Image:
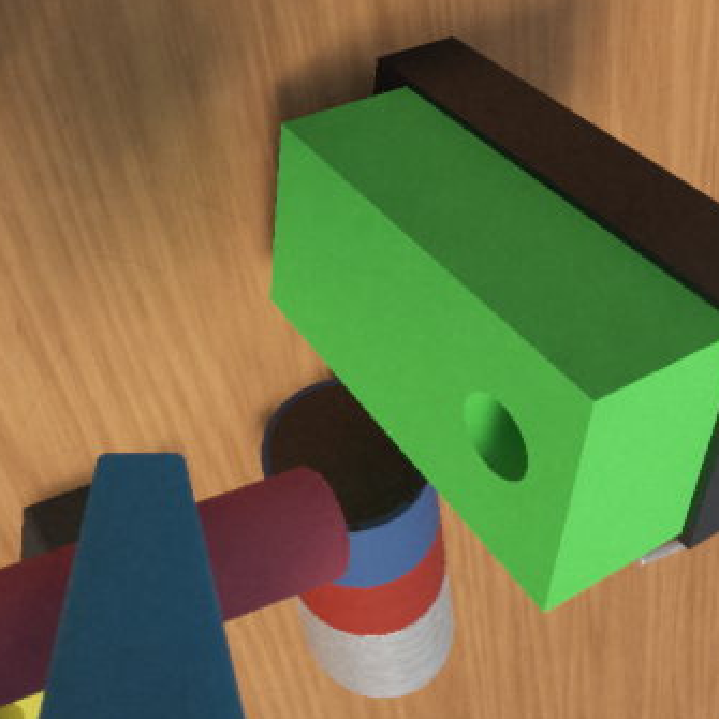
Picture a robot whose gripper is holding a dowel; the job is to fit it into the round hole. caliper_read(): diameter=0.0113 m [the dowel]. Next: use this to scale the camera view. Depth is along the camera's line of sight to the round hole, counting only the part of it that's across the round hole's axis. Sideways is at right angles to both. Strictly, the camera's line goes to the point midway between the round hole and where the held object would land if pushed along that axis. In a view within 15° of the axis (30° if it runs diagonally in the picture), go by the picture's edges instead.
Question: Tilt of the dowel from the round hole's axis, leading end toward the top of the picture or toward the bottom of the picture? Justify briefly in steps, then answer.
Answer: Leading end at (327, 518)
30 mm back along its center line: (60, 614)
If it were straight, that would be at (71, 642)
The difference has a component of 30.2 px toward the top of the picture
At about 11.6 px/mm, that's 30.2 / 11.6 = 2.6 mm
Its tail end leans asin(2.6 / 30) = 5° that way, so its leading end points toward the bottom of the picture
Final answer: down

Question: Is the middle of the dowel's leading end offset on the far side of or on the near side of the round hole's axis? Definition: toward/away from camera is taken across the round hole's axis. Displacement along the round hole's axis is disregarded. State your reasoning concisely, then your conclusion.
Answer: Leading end at (327, 518), round hole at (495, 436)
Gap along the axis ≈ 34.1 mm
Pushed straight in, it lands at (559, 406)
Its miss has a component of 70.8 px to the near side
Scale that way ≈ 4.49 px/mm
Offset = 70.8 / 4.49 = 15.8 mm
Final answer: near side
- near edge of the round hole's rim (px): (517, 425)
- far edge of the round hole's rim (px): (474, 446)
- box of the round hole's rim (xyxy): [464, 392, 528, 481]
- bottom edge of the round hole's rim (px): (519, 481)
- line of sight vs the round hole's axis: 57°
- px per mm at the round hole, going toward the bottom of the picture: 8.5
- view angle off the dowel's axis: 69°
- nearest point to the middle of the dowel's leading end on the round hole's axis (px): (278, 540)
